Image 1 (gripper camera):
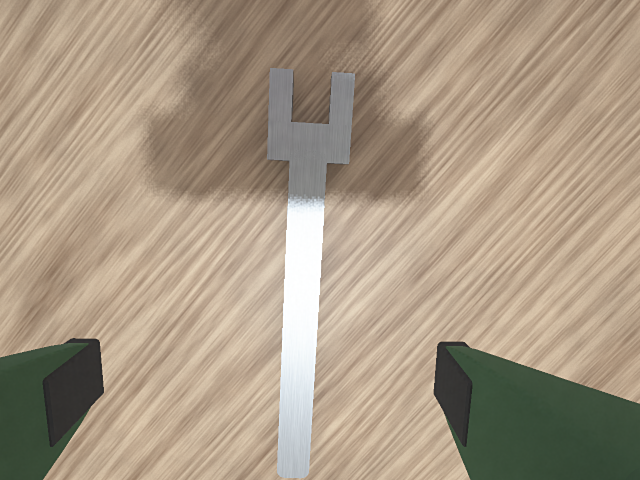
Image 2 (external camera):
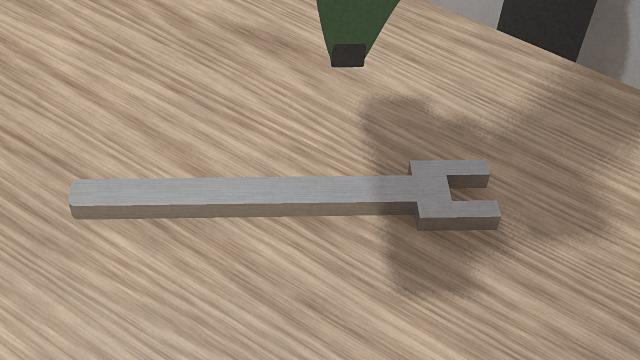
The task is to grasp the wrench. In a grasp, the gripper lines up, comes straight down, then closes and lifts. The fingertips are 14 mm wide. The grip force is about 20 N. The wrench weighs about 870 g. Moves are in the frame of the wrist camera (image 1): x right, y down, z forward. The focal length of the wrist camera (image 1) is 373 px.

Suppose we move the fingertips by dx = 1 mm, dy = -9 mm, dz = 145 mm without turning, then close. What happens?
The fingers miss it, and close on air.

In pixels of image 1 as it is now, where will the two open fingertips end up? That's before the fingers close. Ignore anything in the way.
(231, 278) and (370, 280)
